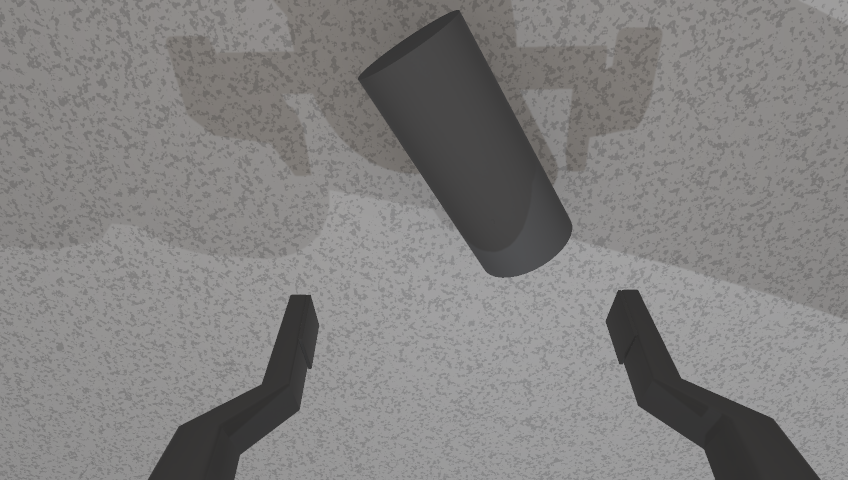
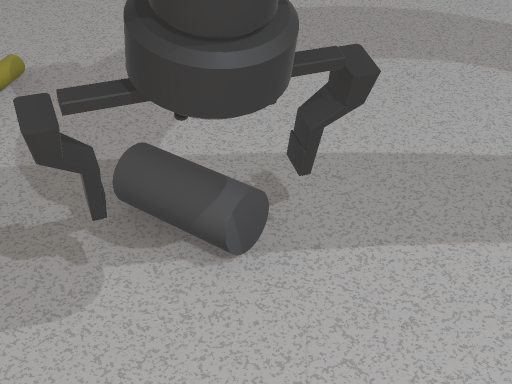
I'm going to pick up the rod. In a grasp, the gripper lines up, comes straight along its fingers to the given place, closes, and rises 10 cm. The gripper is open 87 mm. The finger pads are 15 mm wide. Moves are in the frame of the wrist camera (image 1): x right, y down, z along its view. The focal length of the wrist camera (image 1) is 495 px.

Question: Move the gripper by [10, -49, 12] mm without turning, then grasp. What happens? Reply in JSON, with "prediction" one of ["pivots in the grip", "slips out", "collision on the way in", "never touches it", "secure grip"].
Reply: {"prediction": "secure grip"}
